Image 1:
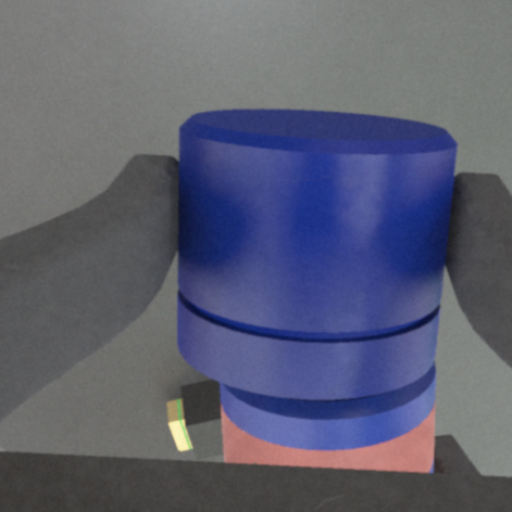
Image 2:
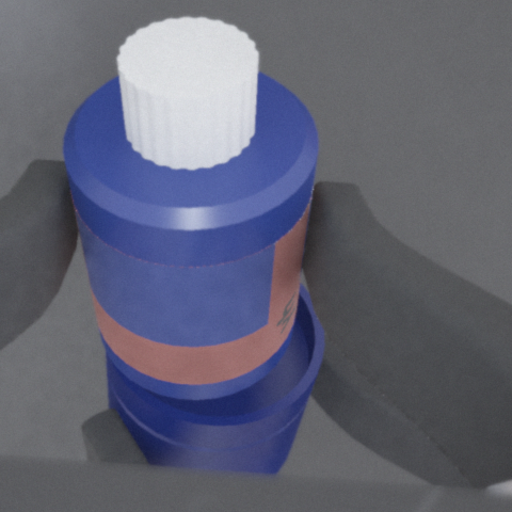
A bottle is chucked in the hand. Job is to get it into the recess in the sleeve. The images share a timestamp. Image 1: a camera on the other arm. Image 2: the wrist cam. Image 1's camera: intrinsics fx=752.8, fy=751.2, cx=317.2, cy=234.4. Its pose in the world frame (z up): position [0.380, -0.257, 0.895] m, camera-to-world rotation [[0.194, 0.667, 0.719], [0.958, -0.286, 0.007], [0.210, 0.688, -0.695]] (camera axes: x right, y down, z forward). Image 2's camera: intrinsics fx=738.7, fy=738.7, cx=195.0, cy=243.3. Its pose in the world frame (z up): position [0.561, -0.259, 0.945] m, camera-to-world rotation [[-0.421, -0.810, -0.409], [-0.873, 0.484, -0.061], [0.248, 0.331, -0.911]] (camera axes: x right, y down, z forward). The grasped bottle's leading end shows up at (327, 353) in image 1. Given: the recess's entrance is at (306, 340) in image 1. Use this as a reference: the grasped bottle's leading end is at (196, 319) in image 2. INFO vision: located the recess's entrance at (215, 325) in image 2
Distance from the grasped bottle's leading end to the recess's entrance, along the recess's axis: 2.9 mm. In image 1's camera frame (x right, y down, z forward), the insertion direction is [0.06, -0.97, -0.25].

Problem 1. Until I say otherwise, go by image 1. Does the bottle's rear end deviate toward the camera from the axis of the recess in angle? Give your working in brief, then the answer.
Leading end at (327, 353)
20 mm back along its center line: (328, 452)
If it were straight, that would be at (320, 454)
The difference has a component of 2.2 px away from the camera
At about 2.92 px/mm, that's 2.2 / 2.92 = 0.8 mm
Its rear end leans asin(0.8 / 20) = 2° that way, so its leading end points toward the camera
=> No
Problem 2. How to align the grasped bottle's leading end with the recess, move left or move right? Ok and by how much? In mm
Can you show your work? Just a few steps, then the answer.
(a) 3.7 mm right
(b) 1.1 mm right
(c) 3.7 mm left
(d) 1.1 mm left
Leading end at (327, 353), recess at (306, 340)
Gap along the axis ≈ 2.9 mm
Pushed straight in, it lands at (328, 337)
Its miss has a component of 21.3 px right
Scale that way ≈ 5.76 px/mm
Offset = 21.3 / 5.76 = 3.7 mm
=> c
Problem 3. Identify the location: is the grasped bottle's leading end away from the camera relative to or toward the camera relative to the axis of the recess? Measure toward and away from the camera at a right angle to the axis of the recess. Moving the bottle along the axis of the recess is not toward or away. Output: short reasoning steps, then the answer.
Image 1: leading end at (327, 353), recess at (306, 340)
Image 2: leading end at (196, 319), recess at (215, 325)
Let g be the gap along the axis, d the offset away from image 1's camera, and s the offset to the right in image 1
s ≈ 3.7 mm
In image 1 it looks 2.1 mm out along the axis: 0.92 g - 0.39 d + 0.01 s = 2.1
In image 2 it looks 0.8 mm out along the axis: 0.58 g + 0.63 d - 0.51 s = 0.8
Solving: g = 2.9 mm, d = 1.6 mm
=> Away
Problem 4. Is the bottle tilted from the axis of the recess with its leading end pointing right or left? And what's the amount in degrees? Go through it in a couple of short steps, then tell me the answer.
Leading end at (327, 353)
20 mm back along its center line: (328, 452)
If it were straight, that would be at (320, 454)
The difference has a component of 7.9 px right
At about 5.47 px/mm, that's 7.9 / 5.47 = 1.4 mm
Its rear end leans asin(1.4 / 20) = 4° that way, so its leading end points left
=> 4° left
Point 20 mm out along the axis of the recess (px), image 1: (300, 443)
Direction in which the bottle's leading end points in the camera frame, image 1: [-0.02, -0.96, -0.29]
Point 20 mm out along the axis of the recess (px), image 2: (224, 261)
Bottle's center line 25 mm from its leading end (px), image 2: (193, 234)
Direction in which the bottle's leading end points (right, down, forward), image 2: [0.02, 0.66, 0.75]
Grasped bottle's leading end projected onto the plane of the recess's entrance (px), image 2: (195, 327)
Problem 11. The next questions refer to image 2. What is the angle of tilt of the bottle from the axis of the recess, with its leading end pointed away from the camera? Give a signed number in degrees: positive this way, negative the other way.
1
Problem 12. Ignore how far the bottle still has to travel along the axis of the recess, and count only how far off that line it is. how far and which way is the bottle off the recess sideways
3.9 mm left
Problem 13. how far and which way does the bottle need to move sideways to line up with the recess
3.9 mm right
